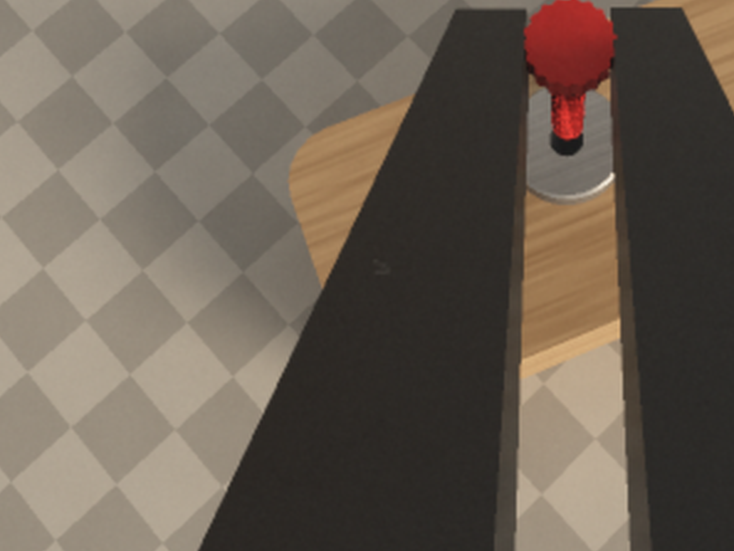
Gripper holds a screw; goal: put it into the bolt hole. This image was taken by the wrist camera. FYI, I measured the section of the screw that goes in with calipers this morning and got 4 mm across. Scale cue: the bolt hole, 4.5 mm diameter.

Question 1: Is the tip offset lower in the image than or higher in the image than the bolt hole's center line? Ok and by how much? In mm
Lower, 1.0 mm
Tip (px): (567, 124)
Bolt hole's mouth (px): (566, 139)
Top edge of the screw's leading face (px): (567, 109)
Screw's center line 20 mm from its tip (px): (569, 74)
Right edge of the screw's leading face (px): (583, 124)
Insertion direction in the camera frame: [0.02, 0.37, 0.93]
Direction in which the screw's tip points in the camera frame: [0.02, 0.37, 0.93]
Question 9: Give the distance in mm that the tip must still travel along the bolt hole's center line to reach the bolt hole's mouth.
Hard to tell when looking along the axis: probably 0 to 19 mm. A side view would settle it.
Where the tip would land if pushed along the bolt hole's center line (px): (566, 146)
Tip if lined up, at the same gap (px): (567, 116)
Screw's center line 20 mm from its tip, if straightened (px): (569, 74)
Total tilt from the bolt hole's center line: 0.0°
